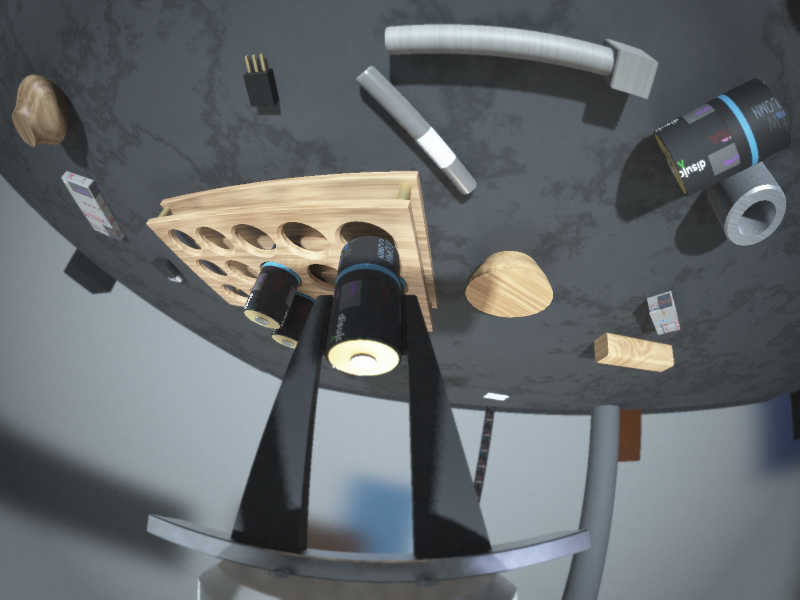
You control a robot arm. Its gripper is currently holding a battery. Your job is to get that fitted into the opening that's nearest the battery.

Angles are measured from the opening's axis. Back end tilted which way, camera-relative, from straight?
Toward the camera.
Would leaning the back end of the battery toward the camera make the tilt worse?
Yes
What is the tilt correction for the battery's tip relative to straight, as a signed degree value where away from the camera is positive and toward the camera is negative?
-15°
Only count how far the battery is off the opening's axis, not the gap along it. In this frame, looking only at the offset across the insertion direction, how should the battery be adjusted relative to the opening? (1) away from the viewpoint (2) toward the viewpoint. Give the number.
1
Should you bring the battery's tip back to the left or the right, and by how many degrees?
The right, 9°
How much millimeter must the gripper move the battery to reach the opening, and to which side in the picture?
3.9 mm to the left
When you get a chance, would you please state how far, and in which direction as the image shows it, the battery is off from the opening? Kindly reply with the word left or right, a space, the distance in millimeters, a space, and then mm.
right 3.9 mm
